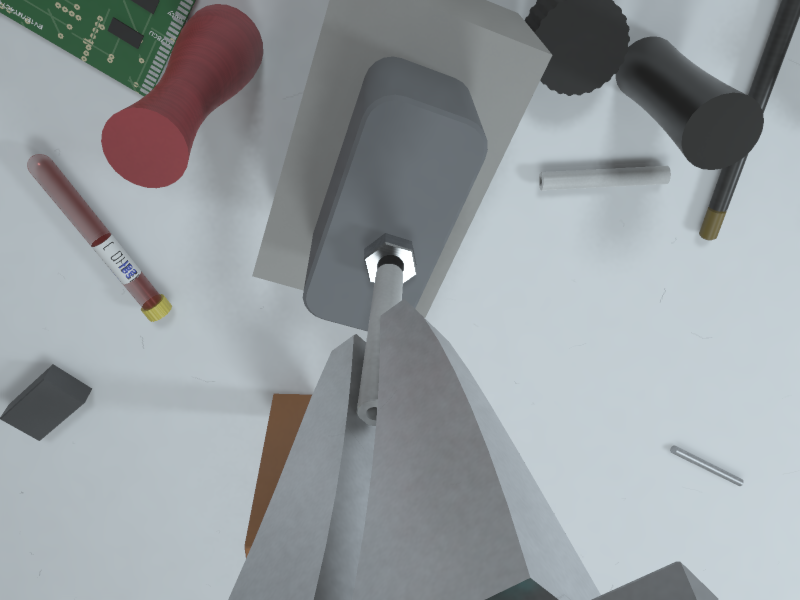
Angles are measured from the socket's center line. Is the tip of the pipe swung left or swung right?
It's swung right.
